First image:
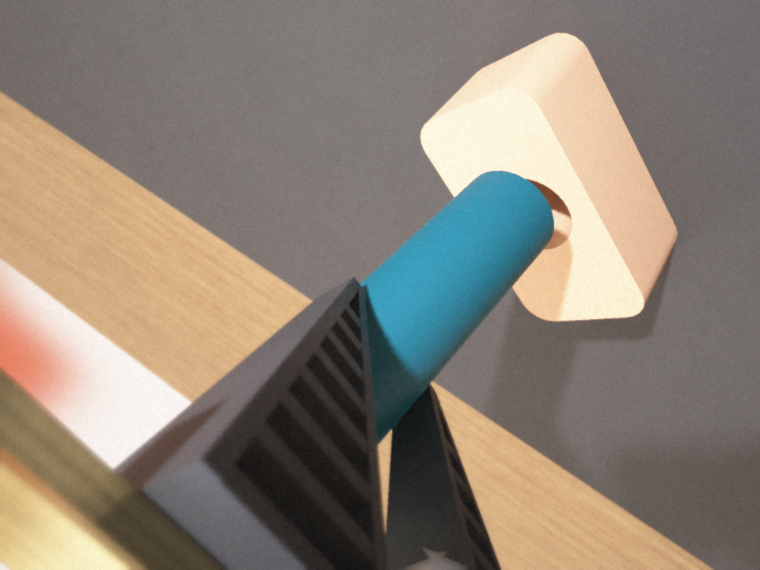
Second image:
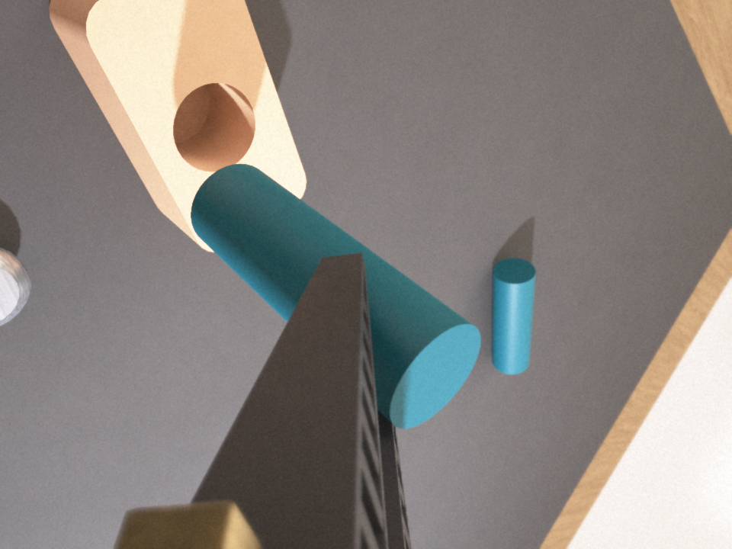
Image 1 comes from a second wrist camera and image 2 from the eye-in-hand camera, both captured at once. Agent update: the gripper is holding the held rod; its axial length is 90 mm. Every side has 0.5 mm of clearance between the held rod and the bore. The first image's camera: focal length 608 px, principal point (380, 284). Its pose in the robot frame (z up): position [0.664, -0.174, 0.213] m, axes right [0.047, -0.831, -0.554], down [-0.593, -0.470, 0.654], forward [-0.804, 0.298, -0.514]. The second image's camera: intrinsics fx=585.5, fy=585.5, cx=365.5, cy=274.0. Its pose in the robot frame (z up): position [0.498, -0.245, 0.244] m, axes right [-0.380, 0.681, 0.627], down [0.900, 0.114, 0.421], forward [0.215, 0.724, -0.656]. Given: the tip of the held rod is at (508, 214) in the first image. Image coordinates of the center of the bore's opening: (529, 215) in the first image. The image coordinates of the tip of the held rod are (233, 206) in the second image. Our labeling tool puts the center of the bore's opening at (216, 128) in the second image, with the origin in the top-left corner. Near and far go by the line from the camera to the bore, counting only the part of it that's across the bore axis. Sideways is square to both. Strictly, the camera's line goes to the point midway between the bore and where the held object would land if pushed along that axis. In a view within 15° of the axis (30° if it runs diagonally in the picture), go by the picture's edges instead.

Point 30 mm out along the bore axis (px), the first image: (488, 272)
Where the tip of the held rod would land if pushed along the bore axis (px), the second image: (201, 183)
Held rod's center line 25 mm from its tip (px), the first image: (462, 261)
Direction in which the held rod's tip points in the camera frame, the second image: [-0.64, -0.49, 0.59]

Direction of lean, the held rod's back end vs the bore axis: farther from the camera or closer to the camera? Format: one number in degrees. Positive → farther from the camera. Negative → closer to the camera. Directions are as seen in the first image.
-3

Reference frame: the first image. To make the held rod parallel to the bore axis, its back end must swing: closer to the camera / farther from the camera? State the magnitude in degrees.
3° farther
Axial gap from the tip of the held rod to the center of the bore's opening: 22.7 mm

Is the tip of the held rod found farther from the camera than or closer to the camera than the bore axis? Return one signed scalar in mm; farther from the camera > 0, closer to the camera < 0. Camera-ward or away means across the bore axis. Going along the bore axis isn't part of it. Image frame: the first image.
-18.4

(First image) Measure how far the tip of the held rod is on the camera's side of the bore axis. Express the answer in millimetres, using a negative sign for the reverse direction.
18.4
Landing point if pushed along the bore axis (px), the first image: (540, 171)

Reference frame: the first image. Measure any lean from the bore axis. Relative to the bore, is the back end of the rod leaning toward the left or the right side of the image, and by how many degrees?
Toward the left side, 5 degrees
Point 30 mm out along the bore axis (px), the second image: (262, 154)
